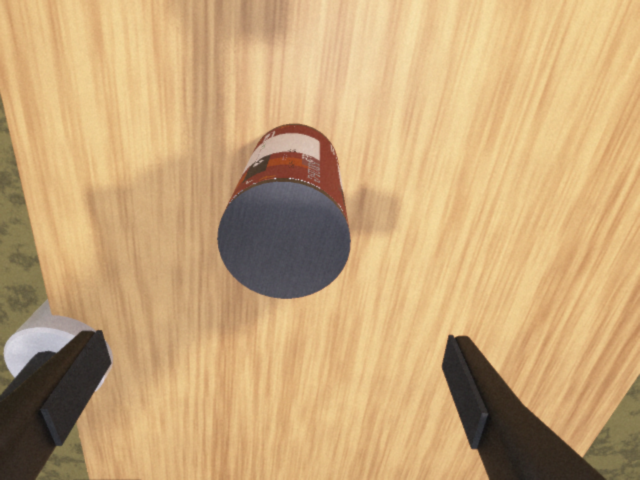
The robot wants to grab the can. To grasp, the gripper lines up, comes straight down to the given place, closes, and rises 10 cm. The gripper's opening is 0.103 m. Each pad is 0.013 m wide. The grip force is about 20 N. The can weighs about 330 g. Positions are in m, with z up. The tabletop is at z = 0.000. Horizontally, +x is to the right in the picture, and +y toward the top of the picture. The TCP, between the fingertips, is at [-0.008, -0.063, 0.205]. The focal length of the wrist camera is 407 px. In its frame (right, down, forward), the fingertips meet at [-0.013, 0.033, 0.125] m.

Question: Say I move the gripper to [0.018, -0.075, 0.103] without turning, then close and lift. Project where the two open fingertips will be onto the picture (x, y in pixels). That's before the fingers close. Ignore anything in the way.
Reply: [245, 230] and [435, 233]

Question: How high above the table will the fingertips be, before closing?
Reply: 0.103 m

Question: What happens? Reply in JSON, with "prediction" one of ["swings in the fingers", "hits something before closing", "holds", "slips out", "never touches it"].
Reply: {"prediction": "hits something before closing"}

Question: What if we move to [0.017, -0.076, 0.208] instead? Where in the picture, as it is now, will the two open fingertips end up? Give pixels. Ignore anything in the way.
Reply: [191, 385] and [517, 389]

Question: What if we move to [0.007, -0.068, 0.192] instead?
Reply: [170, 331] and [473, 335]

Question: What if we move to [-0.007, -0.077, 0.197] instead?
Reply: [130, 362] and [433, 366]

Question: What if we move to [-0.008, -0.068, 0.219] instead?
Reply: [88, 397] and [455, 401]

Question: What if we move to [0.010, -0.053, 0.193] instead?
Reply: [170, 298] and [492, 303]

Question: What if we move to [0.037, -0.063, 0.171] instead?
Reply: [267, 282] and [536, 287]

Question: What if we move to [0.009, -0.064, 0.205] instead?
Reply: [161, 350] and [495, 354]

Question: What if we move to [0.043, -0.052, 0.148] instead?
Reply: [284, 231] and [529, 235]
